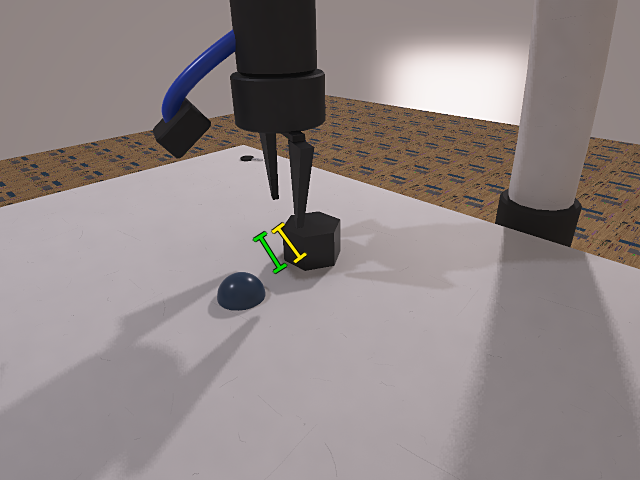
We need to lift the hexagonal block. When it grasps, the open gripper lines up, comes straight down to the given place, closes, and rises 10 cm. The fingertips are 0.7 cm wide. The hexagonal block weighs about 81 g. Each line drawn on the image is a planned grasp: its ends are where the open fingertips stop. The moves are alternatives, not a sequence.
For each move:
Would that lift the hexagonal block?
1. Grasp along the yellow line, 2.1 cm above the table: No.
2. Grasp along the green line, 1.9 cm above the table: No.
